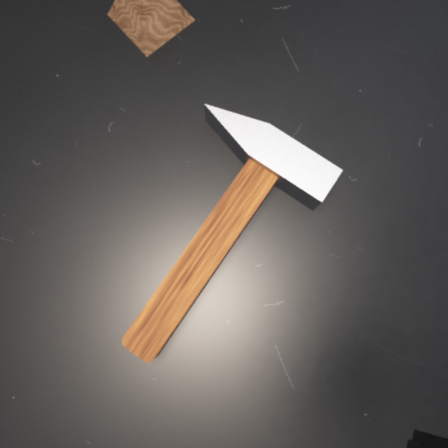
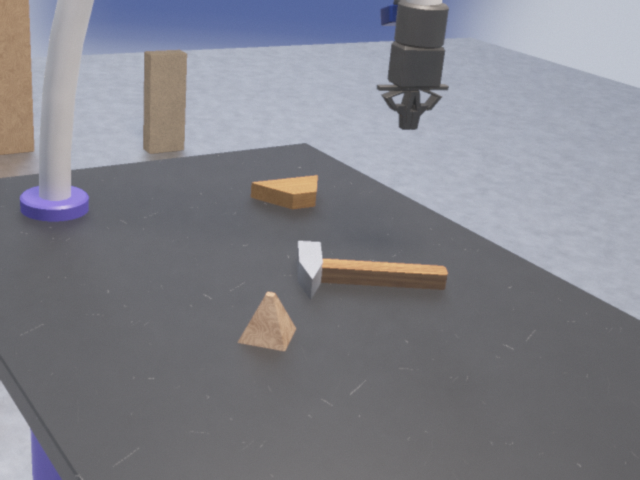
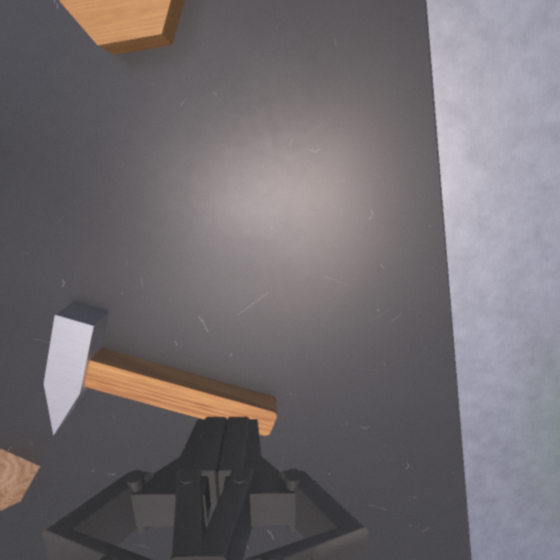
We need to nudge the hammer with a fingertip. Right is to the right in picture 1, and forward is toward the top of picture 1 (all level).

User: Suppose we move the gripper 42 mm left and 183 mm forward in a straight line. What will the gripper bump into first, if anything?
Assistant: Nothing
